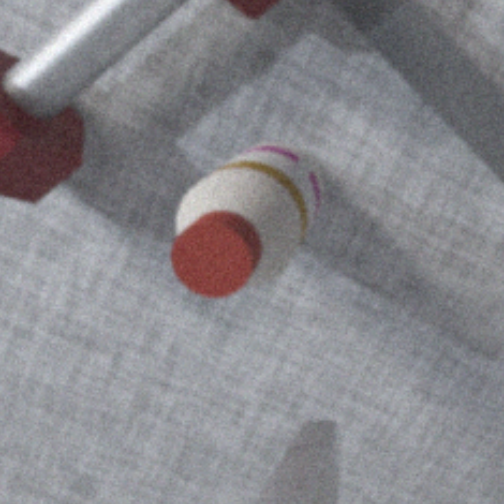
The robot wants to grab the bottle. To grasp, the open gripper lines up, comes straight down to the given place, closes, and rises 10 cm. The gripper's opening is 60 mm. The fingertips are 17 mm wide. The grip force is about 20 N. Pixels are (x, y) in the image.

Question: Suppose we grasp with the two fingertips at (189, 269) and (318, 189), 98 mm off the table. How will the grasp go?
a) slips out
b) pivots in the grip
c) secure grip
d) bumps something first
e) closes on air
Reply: c
